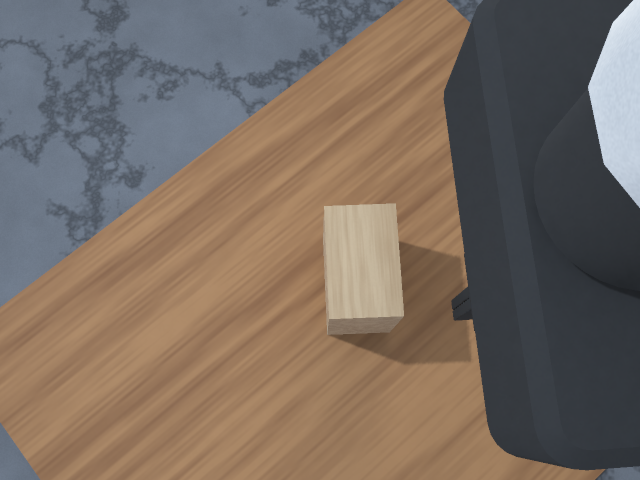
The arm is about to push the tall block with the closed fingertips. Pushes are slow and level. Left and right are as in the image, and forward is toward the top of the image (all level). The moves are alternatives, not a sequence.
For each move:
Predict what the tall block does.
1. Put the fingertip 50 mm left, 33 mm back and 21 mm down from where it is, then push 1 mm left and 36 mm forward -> It slides along with almost no turn.
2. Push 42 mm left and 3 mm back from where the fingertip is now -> It slides, and turns clockwise by about 20° (seen from above).
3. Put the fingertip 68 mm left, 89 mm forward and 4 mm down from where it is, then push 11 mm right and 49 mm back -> It slides along with almost no turn.
